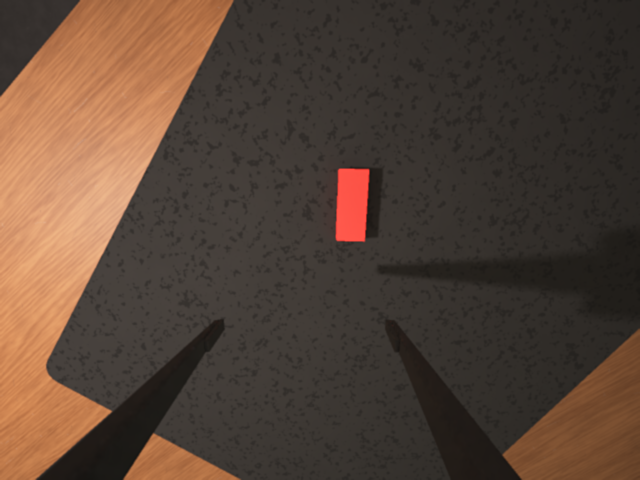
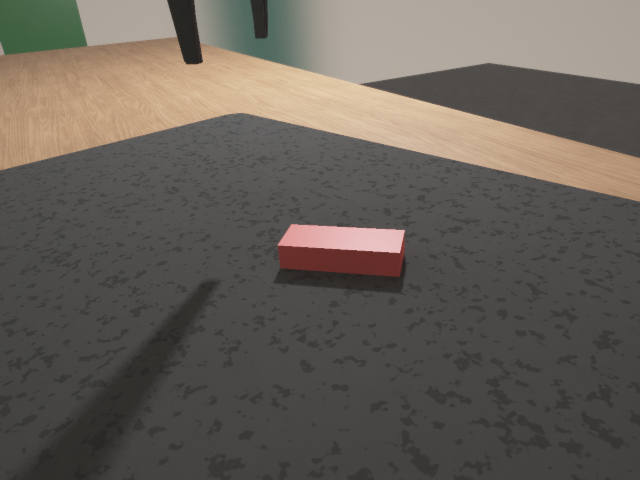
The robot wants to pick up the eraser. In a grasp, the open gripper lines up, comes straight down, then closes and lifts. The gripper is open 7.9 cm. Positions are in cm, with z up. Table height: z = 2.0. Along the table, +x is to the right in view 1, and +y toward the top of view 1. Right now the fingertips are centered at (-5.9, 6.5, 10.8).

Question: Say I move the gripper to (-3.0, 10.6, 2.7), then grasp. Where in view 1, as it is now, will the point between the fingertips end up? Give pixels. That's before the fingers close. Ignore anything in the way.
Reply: (349, 219)

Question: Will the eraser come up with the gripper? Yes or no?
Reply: Yes

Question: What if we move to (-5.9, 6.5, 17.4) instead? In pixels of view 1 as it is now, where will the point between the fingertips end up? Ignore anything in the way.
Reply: (283, 475)

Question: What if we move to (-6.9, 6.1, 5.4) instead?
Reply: (295, 288)

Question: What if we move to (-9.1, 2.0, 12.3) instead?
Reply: (236, 428)

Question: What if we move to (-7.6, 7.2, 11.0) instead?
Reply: (268, 314)

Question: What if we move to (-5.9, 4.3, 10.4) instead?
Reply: (305, 358)

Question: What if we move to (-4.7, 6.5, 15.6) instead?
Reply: (330, 408)
